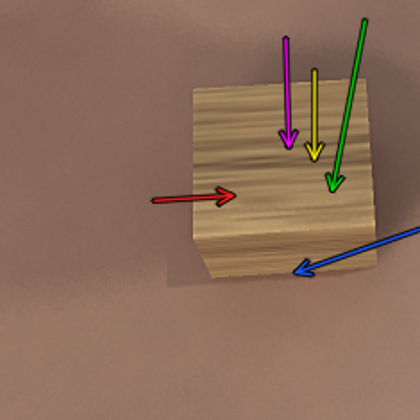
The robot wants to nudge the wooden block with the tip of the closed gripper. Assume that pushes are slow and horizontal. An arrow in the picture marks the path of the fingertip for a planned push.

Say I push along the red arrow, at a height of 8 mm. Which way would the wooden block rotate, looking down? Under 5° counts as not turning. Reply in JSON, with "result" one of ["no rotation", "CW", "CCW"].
{"result": "no rotation"}
